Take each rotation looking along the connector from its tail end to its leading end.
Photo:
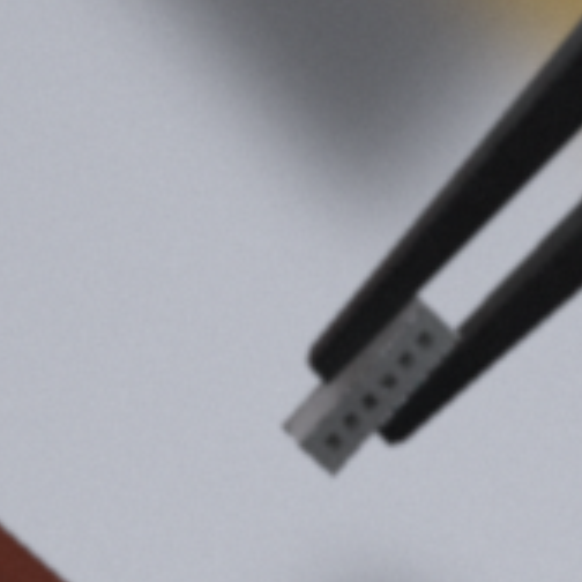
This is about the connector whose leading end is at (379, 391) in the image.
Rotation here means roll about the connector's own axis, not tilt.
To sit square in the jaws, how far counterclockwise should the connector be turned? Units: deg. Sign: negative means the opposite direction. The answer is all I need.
3
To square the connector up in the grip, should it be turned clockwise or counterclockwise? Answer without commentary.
counterclockwise
